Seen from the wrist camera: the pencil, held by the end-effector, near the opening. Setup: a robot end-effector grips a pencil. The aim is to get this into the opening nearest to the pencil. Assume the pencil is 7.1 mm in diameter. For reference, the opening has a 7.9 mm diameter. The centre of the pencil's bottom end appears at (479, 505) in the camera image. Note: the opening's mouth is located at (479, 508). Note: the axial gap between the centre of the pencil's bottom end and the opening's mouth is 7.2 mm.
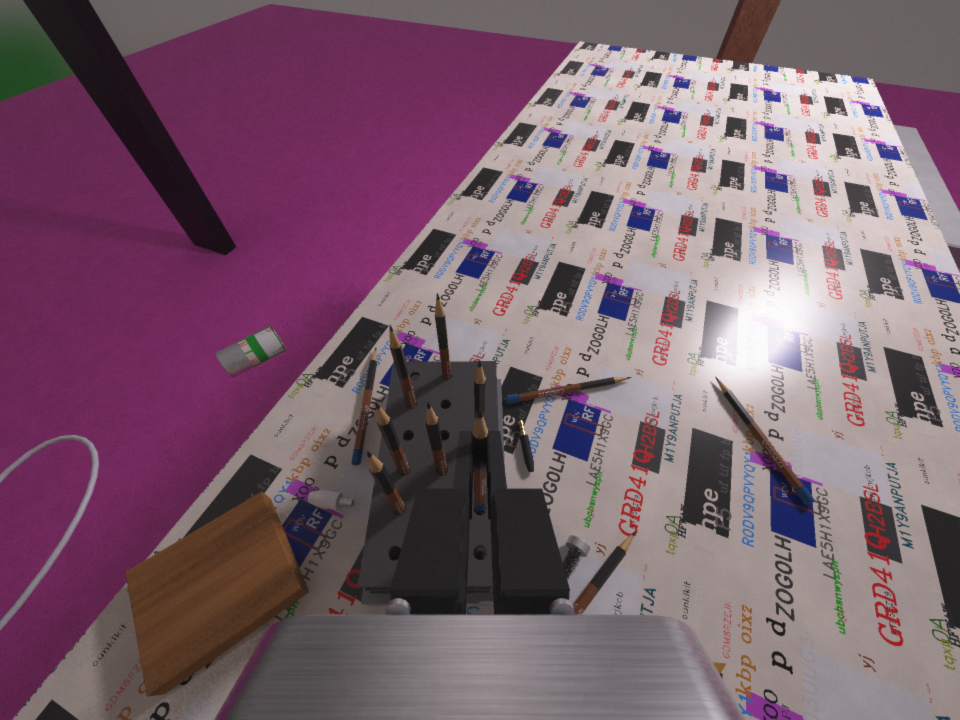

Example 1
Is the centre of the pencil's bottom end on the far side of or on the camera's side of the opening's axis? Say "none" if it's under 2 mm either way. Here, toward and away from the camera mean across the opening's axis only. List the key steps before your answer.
Bottom at (479, 505), opening at (479, 508)
Gap along the axis ≈ 7.2 mm
Pushed straight in, it lands at (479, 508)
Its miss has a component of 0.1 px towards the camera
Scale that way ≈ 1.69 px/mm
Offset = 0.1 / 1.69 = 0.1 mm
Answer: none
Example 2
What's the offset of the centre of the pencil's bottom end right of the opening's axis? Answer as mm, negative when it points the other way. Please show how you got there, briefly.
Bottom at (479, 505), opening at (479, 508)
Gap along the axis ≈ 7.2 mm
Pushed straight in, it lands at (479, 508)
Its miss has a component of 0.0 px right
Scale that way ≈ 1.64 px/mm
Offset = 0.0 / 1.64 = 0.0 mm
Answer: 0.0
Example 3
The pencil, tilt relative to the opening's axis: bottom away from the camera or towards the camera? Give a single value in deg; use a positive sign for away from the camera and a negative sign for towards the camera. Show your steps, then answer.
If it were straight, the pencil would be seen about 16° from end-on
It's seen about 16° from end-on
Its back end leans 16 - 16 = 0°
Answer: 0
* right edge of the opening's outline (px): (486, 508)
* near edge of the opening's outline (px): (479, 515)
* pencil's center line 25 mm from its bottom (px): (479, 491)
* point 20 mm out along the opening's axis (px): (479, 498)
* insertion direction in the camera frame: [0.00, 0.60, 0.80]
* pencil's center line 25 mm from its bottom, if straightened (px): (479, 491)
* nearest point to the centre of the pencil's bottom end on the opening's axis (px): (479, 505)
